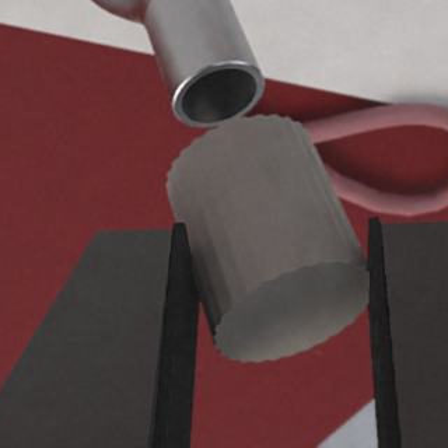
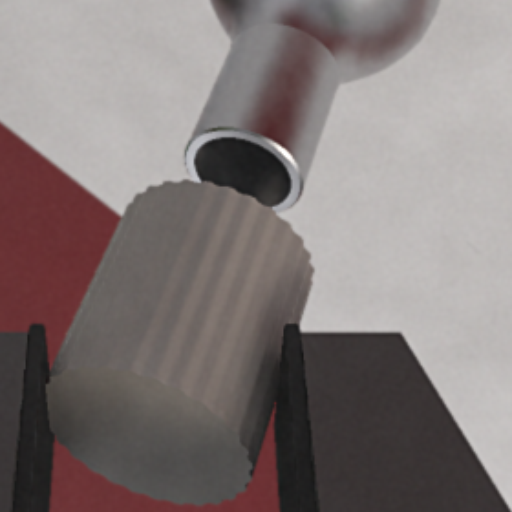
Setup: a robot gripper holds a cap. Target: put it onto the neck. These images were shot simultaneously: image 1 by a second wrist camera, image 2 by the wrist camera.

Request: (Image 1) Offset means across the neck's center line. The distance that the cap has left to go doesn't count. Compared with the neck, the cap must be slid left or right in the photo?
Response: Right
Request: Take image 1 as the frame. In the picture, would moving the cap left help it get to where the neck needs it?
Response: No
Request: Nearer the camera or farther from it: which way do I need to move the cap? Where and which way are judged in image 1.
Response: Nearer the camera.
